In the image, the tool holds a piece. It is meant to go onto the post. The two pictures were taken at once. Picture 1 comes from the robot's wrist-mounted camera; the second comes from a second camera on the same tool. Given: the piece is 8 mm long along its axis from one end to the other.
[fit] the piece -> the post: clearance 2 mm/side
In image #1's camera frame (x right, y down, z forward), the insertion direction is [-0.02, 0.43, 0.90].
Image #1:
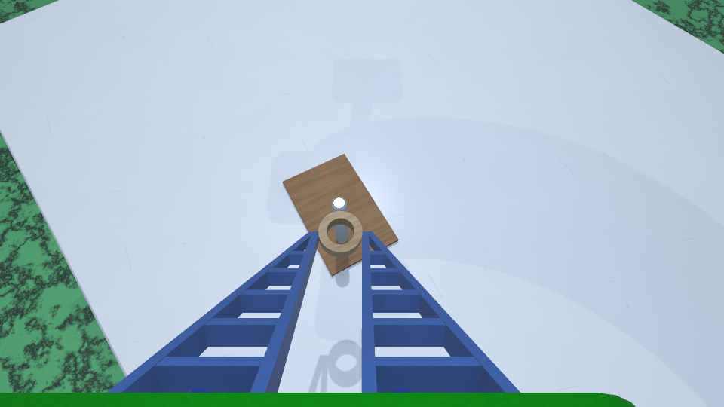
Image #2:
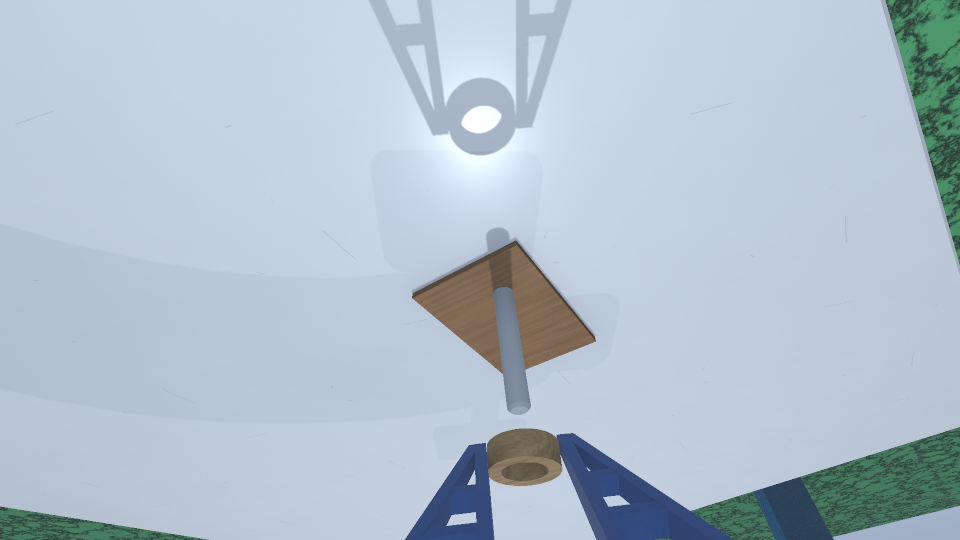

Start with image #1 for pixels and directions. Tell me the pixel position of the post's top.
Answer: (339, 202)
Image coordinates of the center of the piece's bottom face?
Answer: (340, 236)
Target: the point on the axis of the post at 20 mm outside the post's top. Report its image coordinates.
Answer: (337, 186)
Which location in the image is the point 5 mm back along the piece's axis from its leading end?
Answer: (340, 233)
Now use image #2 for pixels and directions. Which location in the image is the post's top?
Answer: (519, 410)
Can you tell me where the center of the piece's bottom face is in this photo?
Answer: (522, 444)
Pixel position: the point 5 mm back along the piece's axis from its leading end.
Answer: (524, 461)
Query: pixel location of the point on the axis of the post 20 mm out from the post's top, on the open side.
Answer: (526, 464)
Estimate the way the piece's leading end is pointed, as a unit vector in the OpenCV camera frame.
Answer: [-0.02, -0.71, 0.70]
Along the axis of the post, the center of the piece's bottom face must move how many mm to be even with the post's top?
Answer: 27 mm
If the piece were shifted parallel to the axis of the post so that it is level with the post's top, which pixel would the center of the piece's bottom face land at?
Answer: (511, 365)
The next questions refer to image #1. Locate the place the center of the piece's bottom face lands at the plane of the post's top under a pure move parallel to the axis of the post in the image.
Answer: (341, 253)
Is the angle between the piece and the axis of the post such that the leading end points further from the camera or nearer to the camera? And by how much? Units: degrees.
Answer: 0°
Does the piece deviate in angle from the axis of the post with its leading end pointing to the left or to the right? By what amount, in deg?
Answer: left, 3°
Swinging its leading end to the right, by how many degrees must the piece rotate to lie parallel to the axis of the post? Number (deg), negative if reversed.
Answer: +3
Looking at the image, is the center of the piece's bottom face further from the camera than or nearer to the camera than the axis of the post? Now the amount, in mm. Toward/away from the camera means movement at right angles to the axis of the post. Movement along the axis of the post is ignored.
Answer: nearer, 31 mm
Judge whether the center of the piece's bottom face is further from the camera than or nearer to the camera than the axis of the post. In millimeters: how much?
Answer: nearer, 31 mm
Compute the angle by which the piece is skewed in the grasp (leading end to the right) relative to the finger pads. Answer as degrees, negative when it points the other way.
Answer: -4
